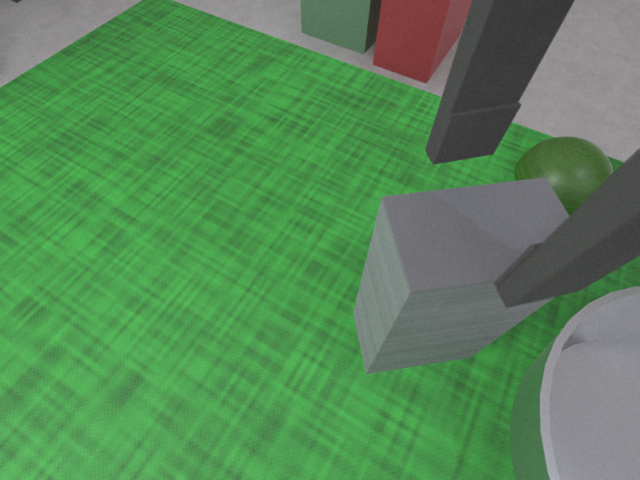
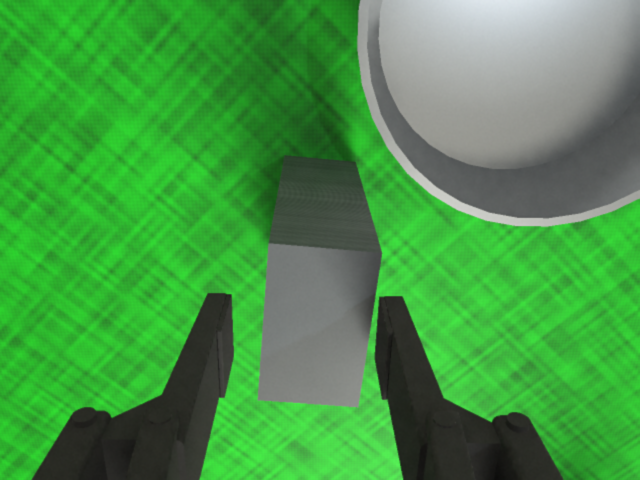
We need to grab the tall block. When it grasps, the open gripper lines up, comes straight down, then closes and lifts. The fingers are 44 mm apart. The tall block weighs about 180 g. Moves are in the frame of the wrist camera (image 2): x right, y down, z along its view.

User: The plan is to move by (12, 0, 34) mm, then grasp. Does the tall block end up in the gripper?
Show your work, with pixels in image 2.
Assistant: Open fingertips: (279, 310) and (398, 312)
Their height above the table: 78 mm
Way in: a finger hits the tall block at (271, 383).
Answer: No

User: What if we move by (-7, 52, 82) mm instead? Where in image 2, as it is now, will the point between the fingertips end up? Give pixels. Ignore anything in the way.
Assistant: (293, 412)

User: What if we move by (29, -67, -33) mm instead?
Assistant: (418, 76)
